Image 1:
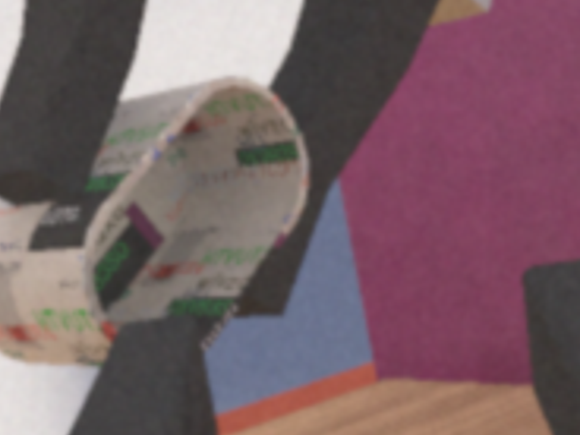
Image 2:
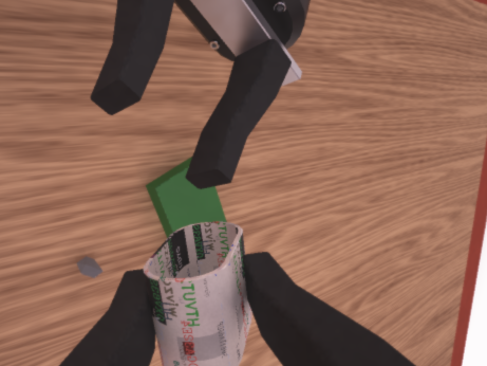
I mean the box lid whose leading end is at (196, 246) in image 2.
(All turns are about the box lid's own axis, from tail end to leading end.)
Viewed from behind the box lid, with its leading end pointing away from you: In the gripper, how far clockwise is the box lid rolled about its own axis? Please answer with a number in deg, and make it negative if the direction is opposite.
-19
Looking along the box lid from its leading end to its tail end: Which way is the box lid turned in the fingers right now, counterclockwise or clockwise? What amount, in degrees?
19° clockwise
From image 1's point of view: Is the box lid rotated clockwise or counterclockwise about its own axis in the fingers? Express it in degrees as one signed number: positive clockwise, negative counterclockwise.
19
